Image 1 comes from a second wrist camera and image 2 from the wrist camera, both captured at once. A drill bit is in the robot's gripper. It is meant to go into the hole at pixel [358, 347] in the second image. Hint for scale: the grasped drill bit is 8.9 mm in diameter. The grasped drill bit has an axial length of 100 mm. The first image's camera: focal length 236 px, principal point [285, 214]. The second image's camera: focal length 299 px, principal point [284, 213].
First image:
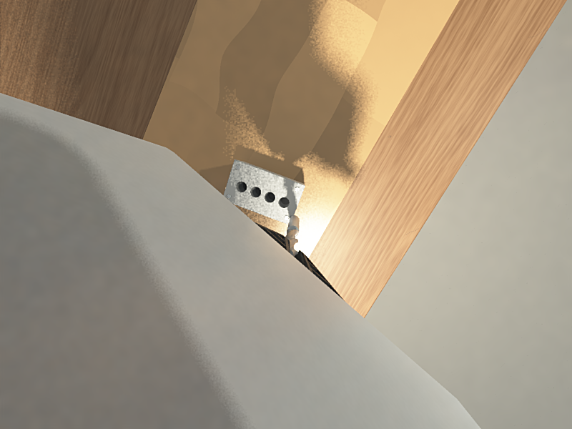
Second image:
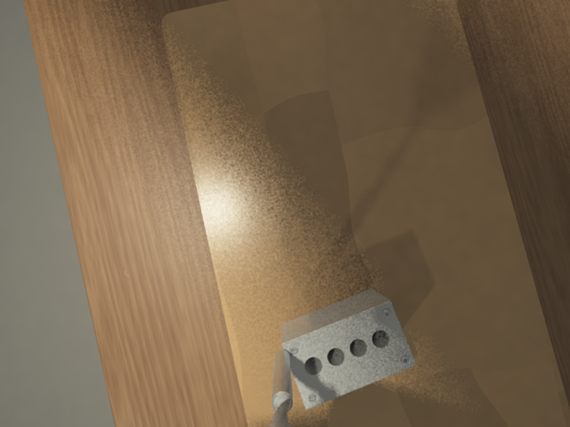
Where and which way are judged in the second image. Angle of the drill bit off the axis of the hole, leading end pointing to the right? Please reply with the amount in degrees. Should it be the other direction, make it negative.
0
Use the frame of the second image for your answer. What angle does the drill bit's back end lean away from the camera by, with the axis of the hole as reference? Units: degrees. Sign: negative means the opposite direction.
0
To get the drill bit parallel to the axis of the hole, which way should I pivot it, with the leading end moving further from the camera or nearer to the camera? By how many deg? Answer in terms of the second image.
0°
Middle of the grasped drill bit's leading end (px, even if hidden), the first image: [294, 219]
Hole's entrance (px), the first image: [255, 192]
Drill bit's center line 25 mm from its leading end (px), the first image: [293, 225]
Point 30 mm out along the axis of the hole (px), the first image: [248, 195]
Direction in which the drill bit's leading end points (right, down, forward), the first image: [0.07, -0.17, 0.98]
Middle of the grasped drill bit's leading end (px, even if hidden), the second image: [282, 357]
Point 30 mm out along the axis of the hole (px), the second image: [374, 372]
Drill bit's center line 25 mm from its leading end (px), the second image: [282, 379]
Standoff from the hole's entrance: 1 mm
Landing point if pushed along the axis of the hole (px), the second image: [282, 356]
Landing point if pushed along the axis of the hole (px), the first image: [294, 219]
